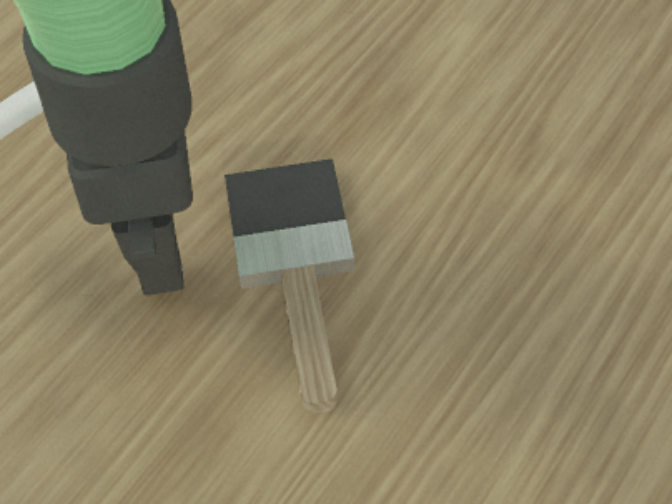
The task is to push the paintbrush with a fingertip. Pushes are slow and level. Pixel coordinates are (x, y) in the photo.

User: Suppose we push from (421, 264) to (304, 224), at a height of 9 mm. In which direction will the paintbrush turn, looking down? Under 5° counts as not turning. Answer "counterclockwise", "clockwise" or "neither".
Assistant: counterclockwise
